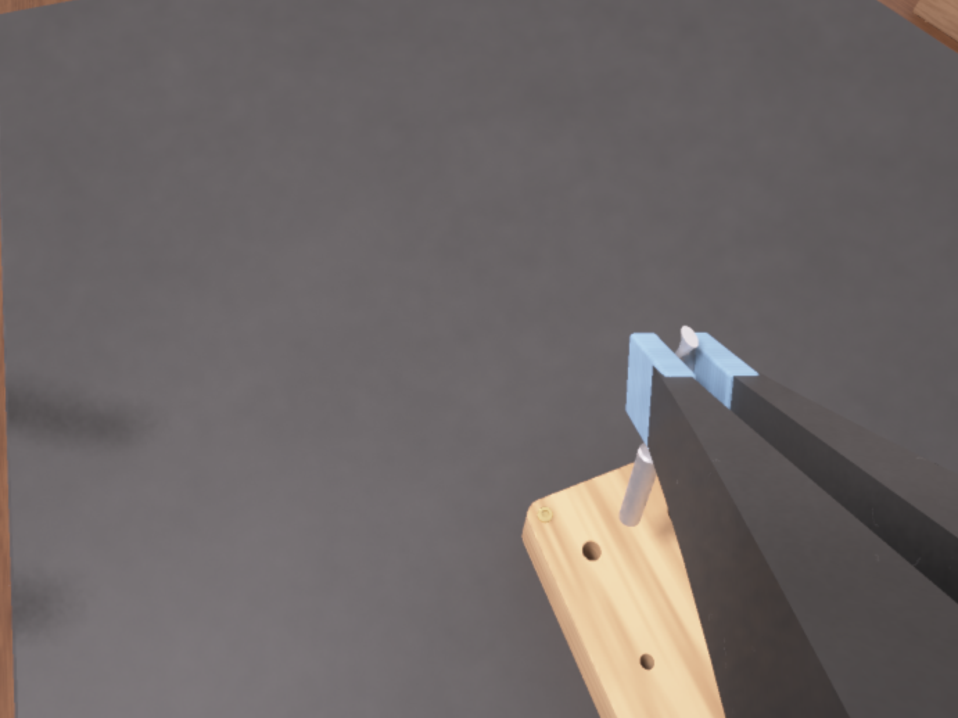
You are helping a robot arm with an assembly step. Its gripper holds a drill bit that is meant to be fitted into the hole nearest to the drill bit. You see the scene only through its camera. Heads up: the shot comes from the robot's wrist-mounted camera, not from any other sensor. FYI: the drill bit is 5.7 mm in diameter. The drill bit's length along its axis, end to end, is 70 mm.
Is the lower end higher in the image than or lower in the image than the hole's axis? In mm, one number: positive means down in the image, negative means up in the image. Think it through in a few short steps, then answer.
Lower end at (629, 518), hole at (592, 550)
Gap along the axis ≈ 30.2 mm
Pushed straight in, it lands at (607, 550)
Its miss has a component of 0.3 px up in the image
Scale that way ≈ 3.34 px/mm
Offset = 0.3 / 3.34 = 0.1 mm
=> -0.1
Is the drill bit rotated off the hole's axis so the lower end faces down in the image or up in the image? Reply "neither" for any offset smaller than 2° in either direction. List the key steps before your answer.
Lower end at (629, 518)
50 mm back along its center line: (667, 402)
If it were straight, that would be at (683, 437)
The difference has a component of 37.7 px up in the image
At about 4.44 px/mm, that's 37.7 / 4.44 = 8.5 mm
Its upper end leans asin(8.5 / 50) = 10° that way, so its lower end points down in the image
=> down
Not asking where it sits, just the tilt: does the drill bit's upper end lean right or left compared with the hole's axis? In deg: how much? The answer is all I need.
2° left
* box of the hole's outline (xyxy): [582, 540, 601, 560]
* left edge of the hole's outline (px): (582, 550)
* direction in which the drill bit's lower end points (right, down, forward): [0.02, 0.70, 0.71]
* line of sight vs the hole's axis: 19°
